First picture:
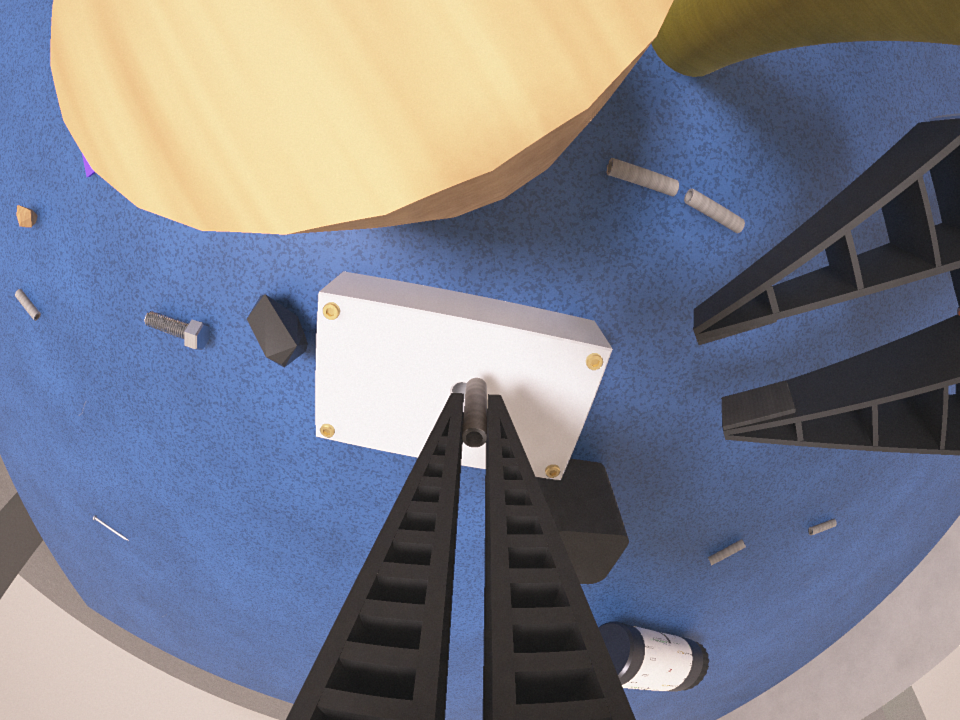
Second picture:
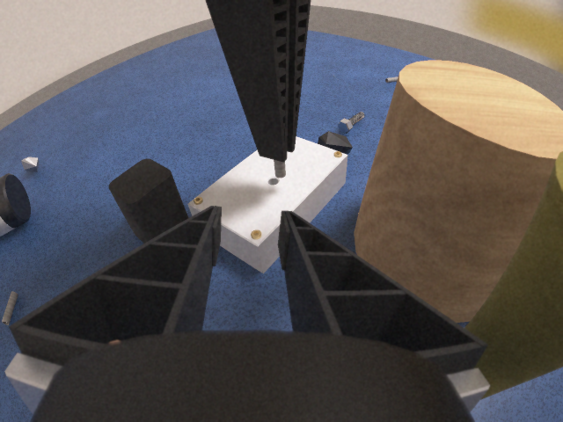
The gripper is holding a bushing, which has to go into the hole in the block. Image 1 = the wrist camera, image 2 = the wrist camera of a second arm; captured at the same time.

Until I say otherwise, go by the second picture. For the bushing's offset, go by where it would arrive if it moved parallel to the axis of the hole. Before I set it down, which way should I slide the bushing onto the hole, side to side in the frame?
Left
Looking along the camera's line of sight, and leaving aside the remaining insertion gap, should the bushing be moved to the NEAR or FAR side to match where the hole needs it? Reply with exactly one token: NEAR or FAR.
FAR
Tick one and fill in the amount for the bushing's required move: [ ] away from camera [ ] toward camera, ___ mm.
Away from camera, 9.2 mm
